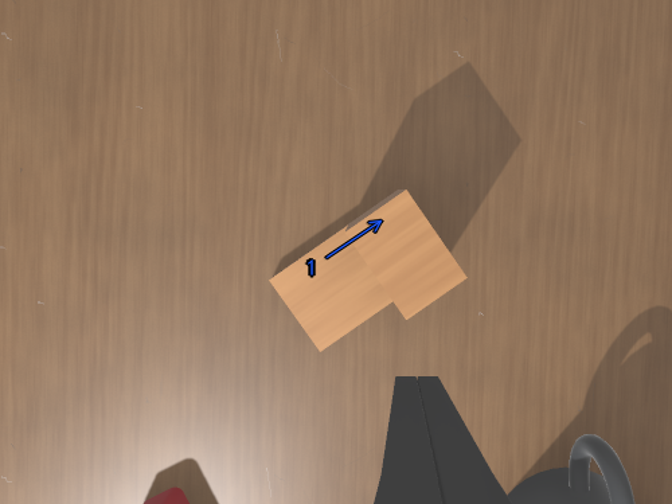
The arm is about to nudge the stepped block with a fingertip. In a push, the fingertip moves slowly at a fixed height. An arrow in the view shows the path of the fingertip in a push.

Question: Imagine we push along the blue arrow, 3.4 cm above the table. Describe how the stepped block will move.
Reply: It slides, and turns clockwise by about 25° (seen from above).

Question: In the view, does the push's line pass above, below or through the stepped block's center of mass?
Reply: Above it

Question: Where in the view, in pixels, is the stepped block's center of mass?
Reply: [386, 256]

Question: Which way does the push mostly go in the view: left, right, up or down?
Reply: right

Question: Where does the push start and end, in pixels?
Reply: From [326, 257] to [380, 221]
